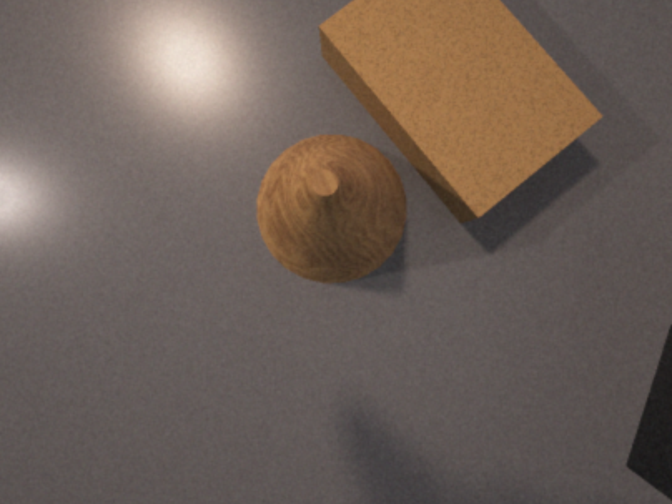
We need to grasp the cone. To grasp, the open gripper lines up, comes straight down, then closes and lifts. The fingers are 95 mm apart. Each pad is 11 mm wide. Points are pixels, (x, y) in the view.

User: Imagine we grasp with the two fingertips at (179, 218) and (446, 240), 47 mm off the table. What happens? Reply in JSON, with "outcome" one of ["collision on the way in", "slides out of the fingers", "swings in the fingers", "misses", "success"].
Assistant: {"outcome": "slides out of the fingers"}
